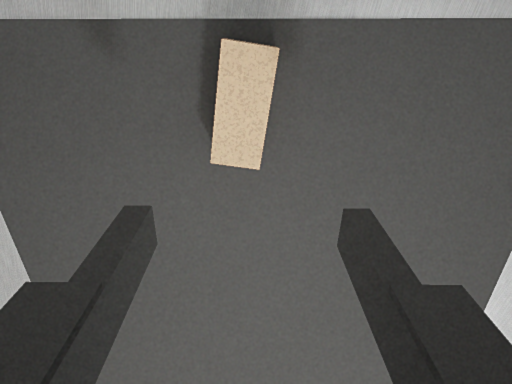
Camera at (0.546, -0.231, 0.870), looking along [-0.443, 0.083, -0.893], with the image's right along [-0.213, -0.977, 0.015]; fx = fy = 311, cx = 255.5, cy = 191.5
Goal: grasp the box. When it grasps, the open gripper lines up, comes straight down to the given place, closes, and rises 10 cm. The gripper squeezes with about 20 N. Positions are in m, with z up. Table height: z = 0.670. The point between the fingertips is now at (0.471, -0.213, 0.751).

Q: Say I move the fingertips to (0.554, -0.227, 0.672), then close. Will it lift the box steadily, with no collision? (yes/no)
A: no

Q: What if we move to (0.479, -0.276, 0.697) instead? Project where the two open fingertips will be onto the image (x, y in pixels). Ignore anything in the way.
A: (280, 141) and (421, 143)

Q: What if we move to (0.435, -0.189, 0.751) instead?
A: (135, 291) and (298, 292)

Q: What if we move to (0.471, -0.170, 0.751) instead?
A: (66, 241) and (246, 243)

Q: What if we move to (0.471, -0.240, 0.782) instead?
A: (204, 256) and (434, 258)

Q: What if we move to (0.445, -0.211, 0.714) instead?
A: (185, 227) and (324, 229)

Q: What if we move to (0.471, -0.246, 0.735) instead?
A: (228, 193) and (396, 195)

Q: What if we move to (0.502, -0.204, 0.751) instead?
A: (106, 165) and (308, 168)

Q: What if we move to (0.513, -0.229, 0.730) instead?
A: (169, 115) and (354, 118)
